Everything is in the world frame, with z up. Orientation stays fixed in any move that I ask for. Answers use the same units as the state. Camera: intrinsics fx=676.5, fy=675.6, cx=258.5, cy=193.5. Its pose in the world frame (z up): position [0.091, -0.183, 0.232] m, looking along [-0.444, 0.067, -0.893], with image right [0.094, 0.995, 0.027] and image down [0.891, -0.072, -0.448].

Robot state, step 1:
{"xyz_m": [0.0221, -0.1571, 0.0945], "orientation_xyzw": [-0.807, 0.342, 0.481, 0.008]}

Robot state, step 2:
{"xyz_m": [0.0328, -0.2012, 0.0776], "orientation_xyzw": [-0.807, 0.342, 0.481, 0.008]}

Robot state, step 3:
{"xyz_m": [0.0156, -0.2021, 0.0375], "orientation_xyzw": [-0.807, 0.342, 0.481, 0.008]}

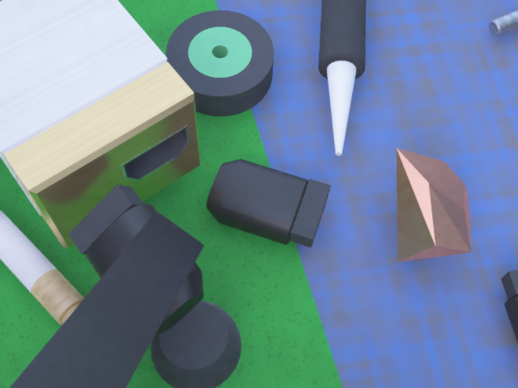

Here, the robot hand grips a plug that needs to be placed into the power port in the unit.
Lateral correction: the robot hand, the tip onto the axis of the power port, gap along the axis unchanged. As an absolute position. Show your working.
Now at [0.0156, -0.2021, 0.0375]
Move by [-0.0125, 0.0202, -0.0005]
x: 0.0156 - 0.0125 = 0.0031
y: -0.2021 + 0.0202 = -0.1819
z: 0.0375 - 0.0005 = 0.0370
Answer: [0.0031, -0.1819, 0.0370]
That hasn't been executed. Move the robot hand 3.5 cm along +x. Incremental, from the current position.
[0.0350, 0.0000, 0.0000]
